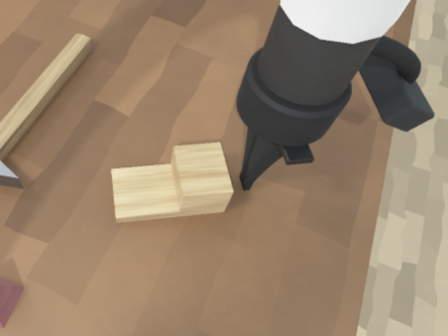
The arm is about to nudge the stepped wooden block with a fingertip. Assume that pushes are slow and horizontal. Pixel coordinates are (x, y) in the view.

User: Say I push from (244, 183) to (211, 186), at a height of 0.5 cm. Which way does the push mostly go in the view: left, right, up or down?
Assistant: left

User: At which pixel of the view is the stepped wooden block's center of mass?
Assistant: (185, 182)

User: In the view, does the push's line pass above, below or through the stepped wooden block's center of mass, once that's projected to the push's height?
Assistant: Through it

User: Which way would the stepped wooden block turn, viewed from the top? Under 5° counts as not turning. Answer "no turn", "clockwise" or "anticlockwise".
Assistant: no turn
